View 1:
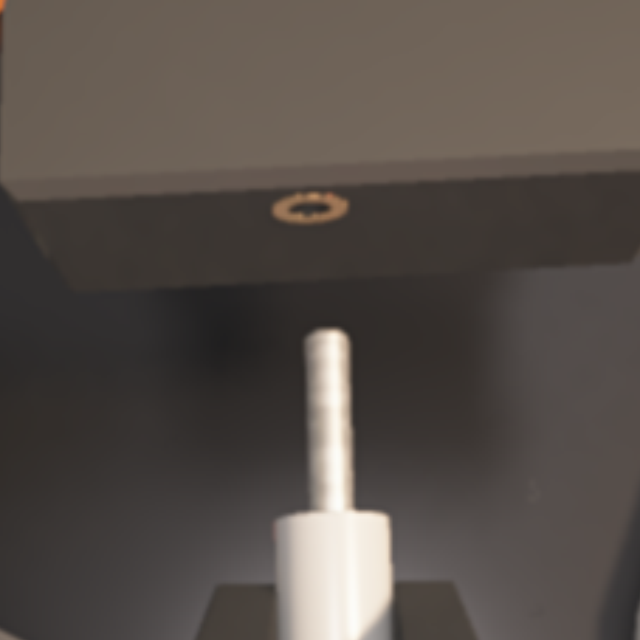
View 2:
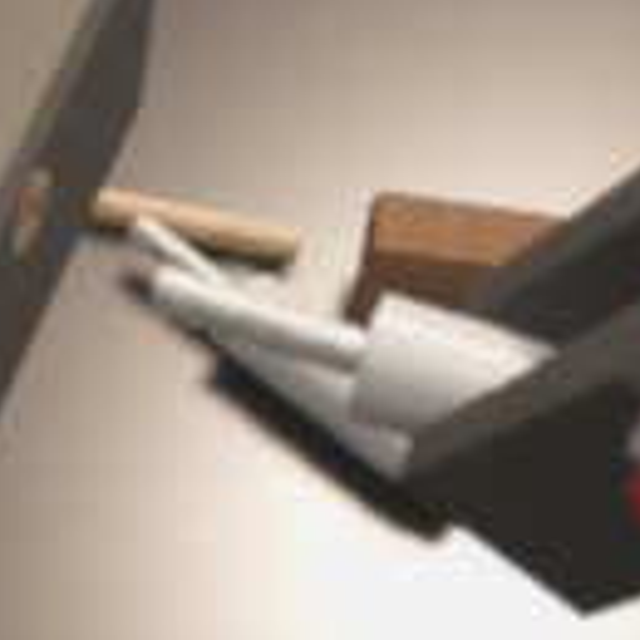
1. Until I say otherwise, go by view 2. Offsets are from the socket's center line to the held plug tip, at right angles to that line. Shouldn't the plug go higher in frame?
Yes
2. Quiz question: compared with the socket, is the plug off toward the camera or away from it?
Away from it
